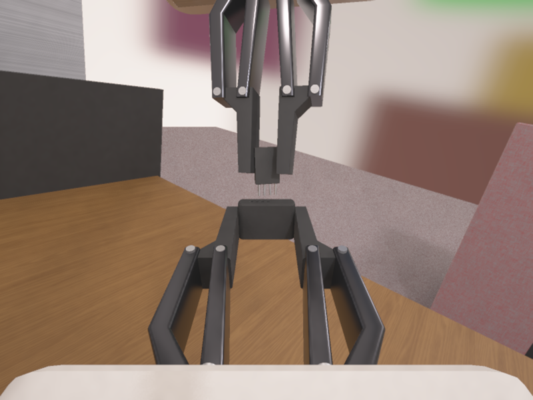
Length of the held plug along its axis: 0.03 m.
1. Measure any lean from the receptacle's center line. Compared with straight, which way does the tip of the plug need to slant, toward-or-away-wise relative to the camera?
Away from the camera
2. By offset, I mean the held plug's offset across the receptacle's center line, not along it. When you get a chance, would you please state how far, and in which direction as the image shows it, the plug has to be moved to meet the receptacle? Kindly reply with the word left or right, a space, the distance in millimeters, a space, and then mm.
left 4.9 mm
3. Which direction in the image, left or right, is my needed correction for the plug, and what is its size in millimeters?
Left, 4.9 mm
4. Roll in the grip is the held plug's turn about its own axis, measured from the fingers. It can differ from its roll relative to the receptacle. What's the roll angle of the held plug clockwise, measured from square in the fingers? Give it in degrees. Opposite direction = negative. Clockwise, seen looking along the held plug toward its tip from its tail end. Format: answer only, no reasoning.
-22
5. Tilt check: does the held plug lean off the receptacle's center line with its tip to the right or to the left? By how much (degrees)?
Right, 1°
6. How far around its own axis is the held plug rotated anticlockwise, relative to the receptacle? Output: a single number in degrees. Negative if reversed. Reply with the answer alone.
11
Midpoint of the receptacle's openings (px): [259, 201]
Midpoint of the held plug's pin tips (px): [267, 195]
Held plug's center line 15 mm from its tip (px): [267, 171]
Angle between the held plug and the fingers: 11°
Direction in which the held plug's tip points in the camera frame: [0.02, 0.96, 0.27]
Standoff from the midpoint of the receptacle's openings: 4.2 mm
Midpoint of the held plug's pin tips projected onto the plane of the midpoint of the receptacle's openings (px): [267, 201]
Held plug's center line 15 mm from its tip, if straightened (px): [267, 171]
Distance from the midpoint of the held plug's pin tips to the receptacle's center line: 4.9 mm
